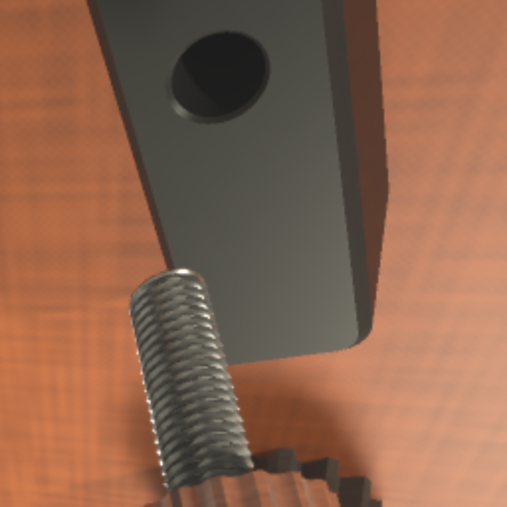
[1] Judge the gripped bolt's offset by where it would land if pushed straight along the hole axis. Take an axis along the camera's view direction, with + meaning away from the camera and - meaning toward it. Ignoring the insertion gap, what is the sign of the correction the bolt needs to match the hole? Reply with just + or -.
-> -

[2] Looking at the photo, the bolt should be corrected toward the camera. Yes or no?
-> Yes

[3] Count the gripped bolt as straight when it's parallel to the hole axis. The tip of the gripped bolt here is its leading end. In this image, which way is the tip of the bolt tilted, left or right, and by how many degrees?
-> Left, 20 degrees
